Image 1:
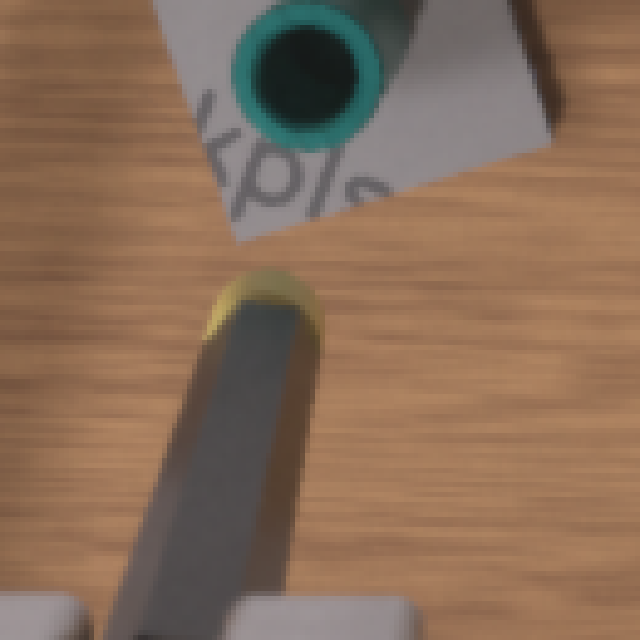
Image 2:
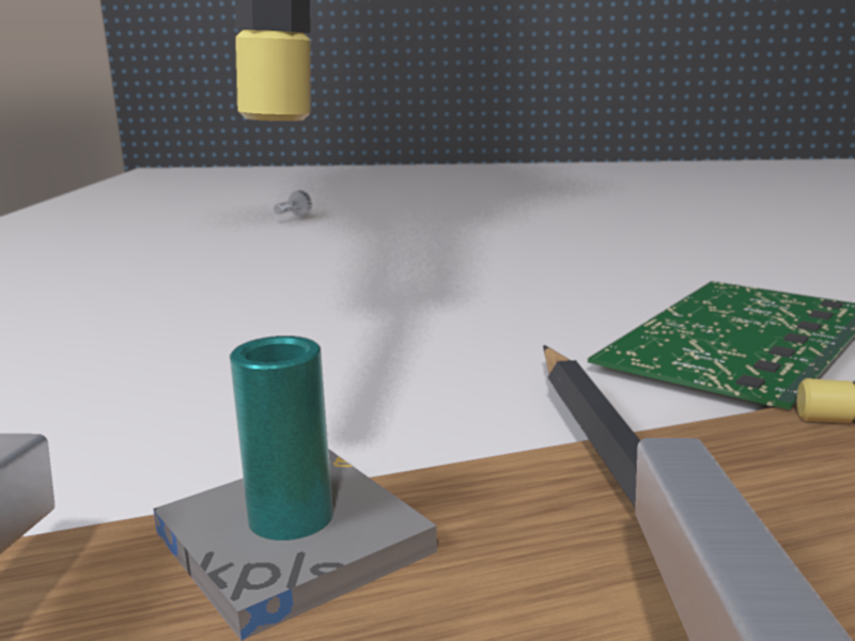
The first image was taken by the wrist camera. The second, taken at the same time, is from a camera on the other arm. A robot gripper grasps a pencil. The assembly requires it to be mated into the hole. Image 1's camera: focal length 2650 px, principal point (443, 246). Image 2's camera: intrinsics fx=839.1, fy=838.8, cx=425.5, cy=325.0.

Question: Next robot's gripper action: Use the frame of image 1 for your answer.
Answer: Swing the pencil's rear end 4 degrees to the left, pivoting on its leading end. Shift the pencil 1.1 mm to the left and 17.2 mm toward the top of the picture. Then slide it straight in.
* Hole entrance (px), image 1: (307, 76)
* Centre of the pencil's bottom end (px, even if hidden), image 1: (269, 321)
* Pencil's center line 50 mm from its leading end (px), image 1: (231, 473)
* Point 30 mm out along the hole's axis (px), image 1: (272, 119)
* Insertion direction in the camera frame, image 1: [0.06, -0.20, 0.98]
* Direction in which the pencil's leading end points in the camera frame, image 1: [-0.01, -0.20, 0.98]
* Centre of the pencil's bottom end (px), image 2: (274, 118)
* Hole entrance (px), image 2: (275, 349)
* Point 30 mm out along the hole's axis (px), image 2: (260, 187)
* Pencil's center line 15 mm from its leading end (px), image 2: (272, 11)
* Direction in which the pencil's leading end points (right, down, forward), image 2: [-0.04, 0.95, 0.30]
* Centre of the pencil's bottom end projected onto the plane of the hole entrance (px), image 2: (297, 382)
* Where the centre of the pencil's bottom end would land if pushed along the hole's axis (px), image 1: (319, 231)
